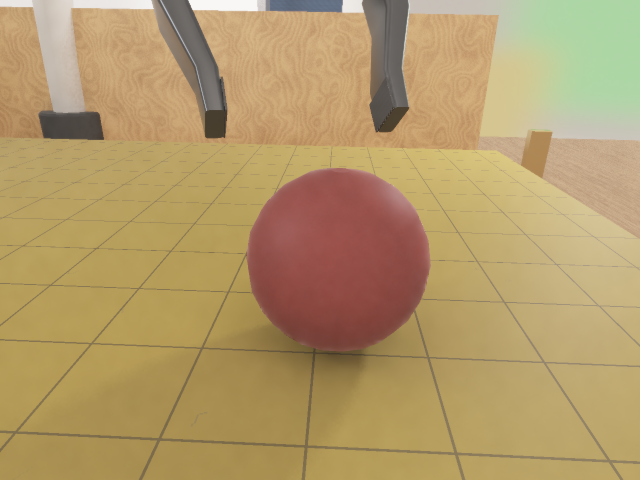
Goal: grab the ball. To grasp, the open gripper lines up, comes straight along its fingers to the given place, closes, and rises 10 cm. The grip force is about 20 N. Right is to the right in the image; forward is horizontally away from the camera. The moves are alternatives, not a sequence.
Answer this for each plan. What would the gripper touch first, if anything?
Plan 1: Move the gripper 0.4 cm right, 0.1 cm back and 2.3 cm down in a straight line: Nothing
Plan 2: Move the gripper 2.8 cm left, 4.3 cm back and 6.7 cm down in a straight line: The ball
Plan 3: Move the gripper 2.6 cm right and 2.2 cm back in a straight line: Nothing
